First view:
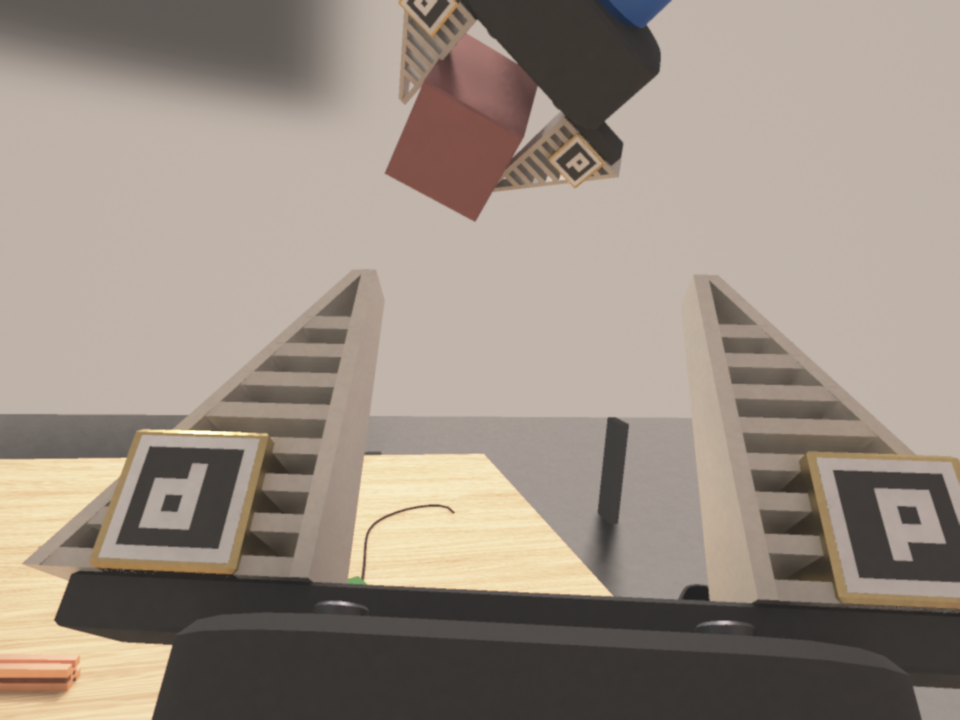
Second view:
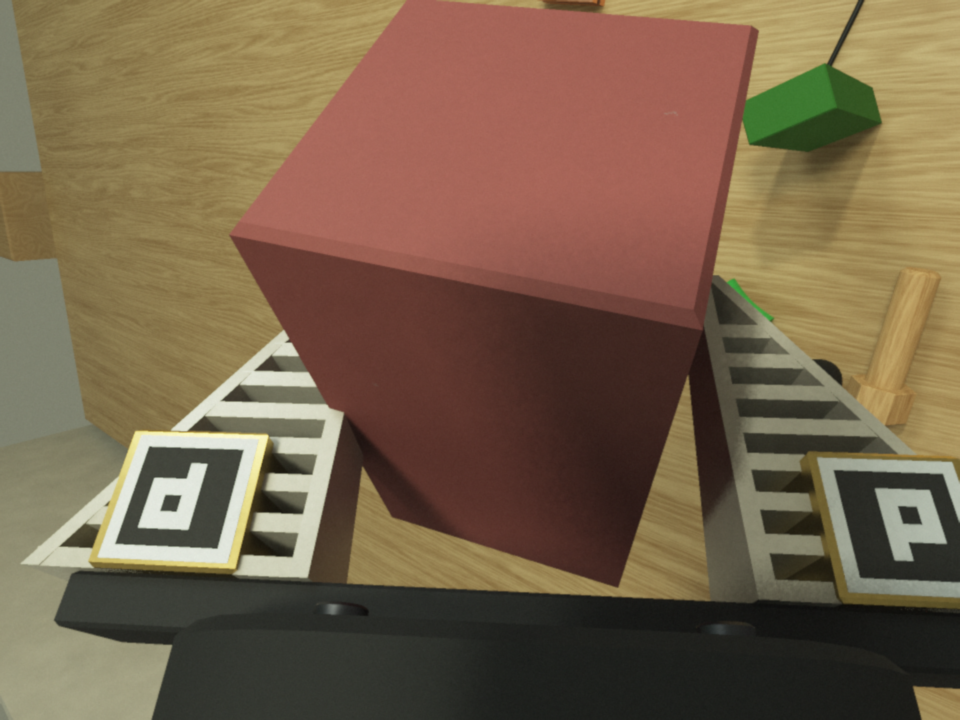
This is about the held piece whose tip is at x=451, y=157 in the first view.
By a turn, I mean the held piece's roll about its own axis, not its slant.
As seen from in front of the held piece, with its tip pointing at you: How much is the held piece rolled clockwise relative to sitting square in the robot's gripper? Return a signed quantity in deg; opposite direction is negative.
-16
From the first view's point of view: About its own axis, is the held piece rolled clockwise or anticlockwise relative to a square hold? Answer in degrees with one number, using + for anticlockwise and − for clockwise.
16
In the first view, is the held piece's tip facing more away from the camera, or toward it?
Toward
